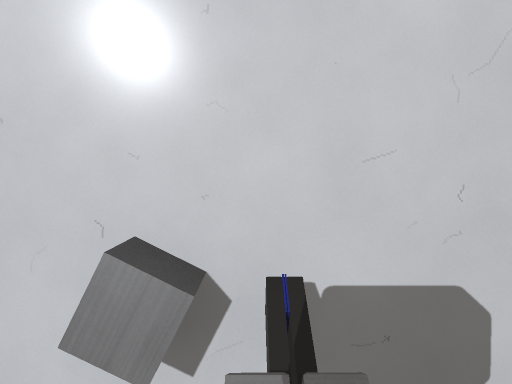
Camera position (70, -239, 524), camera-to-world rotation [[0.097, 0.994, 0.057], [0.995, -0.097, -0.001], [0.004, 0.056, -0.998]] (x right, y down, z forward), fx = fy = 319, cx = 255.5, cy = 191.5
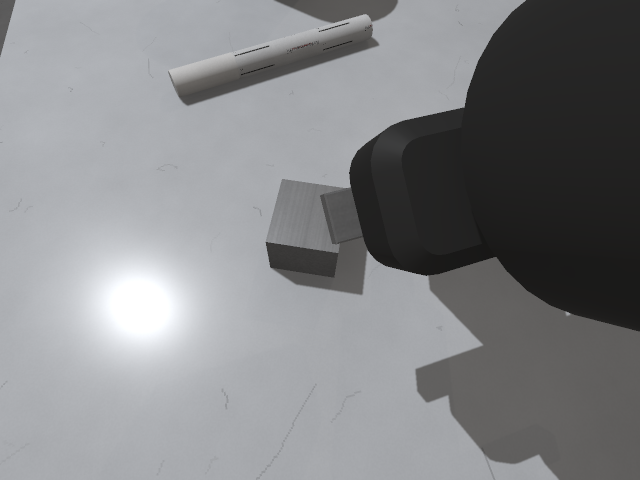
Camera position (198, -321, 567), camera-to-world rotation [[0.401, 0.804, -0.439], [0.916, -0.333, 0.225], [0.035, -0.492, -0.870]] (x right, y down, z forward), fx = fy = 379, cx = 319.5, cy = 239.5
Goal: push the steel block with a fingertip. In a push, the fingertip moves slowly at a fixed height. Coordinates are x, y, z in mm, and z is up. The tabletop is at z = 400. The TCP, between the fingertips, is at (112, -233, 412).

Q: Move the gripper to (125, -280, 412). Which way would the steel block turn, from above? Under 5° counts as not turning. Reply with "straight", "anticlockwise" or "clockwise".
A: clockwise
